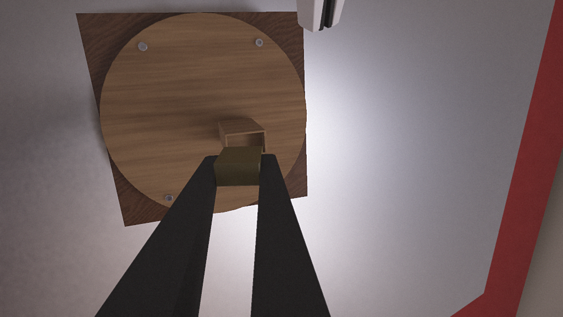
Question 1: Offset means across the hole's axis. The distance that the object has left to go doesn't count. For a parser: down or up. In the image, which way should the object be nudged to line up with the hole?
up
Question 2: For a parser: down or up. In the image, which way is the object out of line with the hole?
down
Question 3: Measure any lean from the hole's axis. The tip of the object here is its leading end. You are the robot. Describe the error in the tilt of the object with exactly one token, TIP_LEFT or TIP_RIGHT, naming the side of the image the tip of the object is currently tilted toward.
TIP_RIGHT
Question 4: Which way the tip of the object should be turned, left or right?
It should be turned to the left.
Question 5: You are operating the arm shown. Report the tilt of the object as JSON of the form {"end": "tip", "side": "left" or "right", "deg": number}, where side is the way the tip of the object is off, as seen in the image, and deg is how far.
{"end": "tip", "side": "right", "deg": 15}
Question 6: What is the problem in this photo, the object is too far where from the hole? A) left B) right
A
